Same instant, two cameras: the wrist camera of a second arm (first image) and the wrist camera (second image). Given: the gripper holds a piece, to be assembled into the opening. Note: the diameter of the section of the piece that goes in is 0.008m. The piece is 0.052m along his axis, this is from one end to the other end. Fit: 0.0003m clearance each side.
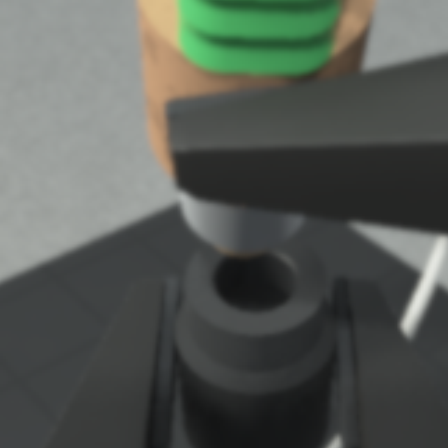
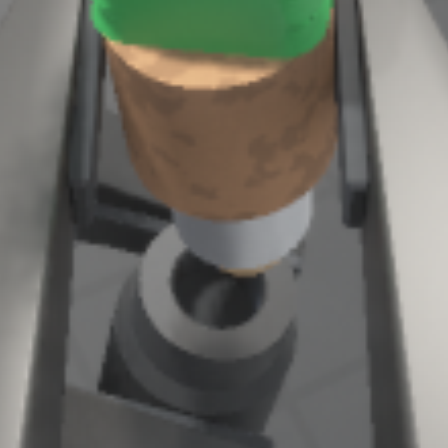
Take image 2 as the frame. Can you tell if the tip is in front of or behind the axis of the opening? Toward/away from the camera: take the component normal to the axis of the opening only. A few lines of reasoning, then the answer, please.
Image 2: tip at [246, 237], opening at [218, 284]
Image 1: tip at [243, 224], opening at [255, 279]
Let g be the gap along the axis, d the offset away from image 2's camera, and s the offset to the right in image 2
s ≈ 1.1 mm
In image 2 it looks 4.7 mm out along the axis: 0.5 g + 0.86 d - 0.01 s = 4.7
In image 1 it looks 5.5 mm out along the axis: 0.66 g + 0.08 d + 0.74 s = 5.5
Solving: g = 6.9 mm, d = 1.5 mm
=> Behind
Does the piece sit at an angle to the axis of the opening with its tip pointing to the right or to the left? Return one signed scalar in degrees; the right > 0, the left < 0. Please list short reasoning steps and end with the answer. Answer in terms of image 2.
Tip at [246, 237]
30 mm back along its center line: [219, 35]
If it were straight, that would be at [311, 38]
The difference has a component of 88.2 px to the left
At about 12.88 px/mm, that's 88.2 / 12.88 = 6.8 mm
Its back end leans asin(6.8 / 30) = 13° that way, so its tip points to the right
=> 13
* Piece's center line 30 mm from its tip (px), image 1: [254, 26]
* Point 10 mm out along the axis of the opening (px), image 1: [255, 212]
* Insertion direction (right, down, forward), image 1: [0.00, 0.72, 0.69]
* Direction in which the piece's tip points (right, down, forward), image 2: [0.09, 0.71, 0.70]
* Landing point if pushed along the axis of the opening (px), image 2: [234, 275]
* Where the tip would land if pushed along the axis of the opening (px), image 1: [243, 270]
